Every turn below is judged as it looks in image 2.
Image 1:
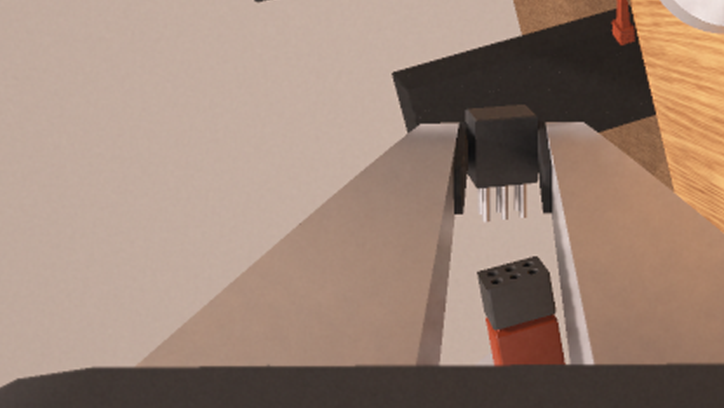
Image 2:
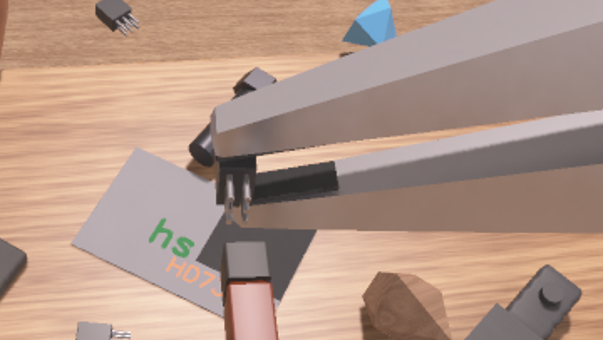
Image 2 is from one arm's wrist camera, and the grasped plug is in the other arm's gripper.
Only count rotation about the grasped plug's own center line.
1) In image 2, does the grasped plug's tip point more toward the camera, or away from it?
Toward
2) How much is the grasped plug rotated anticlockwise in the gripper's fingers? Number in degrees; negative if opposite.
-14
